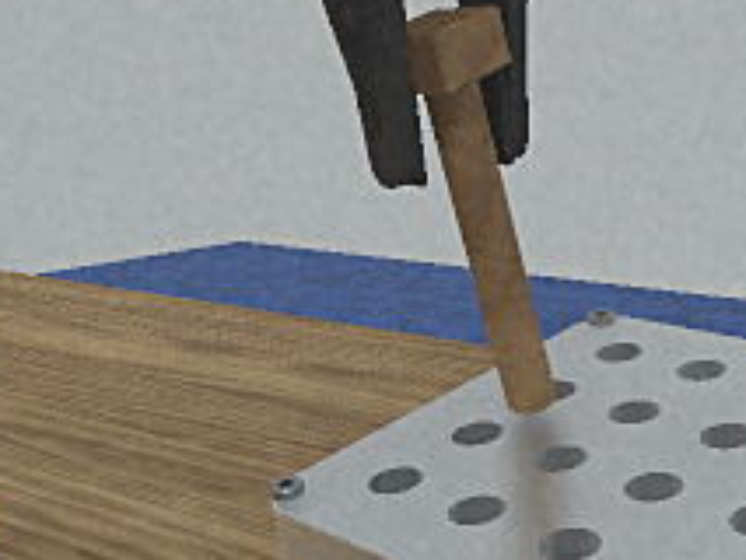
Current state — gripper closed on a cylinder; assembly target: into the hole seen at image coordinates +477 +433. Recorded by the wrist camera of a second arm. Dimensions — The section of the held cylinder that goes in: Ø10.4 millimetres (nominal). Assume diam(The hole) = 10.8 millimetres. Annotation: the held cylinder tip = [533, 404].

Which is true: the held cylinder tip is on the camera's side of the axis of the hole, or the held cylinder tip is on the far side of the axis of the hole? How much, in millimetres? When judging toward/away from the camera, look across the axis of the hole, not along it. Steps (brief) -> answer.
Tip at [533, 404], hole at [477, 433]
Gap along the axis ≈ 2.5 mm
Pushed straight in, it lands at [534, 415]
Its miss has a component of 8.4 px away from the camera
Scale that way ≈ 2.06 px/mm
Offset = 8.4 / 2.06 = 4.1 mm
Answer: 4.1 mm to the far side
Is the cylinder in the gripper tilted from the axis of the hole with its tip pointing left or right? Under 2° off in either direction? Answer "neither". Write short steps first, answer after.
Tip at [533, 404]
50 mm back along its center line: [474, 179]
If it were straight, that would be at [497, 170]
The difference has a component of 24.7 px left
At about 5.23 px/mm, that's 24.7 / 5.23 = 4.7 mm
Its tail end leans asin(4.7 / 50) = 5° that way, so its tip points right
Answer: Right
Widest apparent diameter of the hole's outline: 53 px
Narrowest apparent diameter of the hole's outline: 22 px
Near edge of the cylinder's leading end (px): [535, 413]
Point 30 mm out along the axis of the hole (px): [454, 297]
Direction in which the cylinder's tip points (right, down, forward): [0.25, 0.87, 0.42]
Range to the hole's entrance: 26.4 cm
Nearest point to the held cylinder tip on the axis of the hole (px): [475, 422]
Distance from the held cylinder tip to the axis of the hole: 12.9 mm
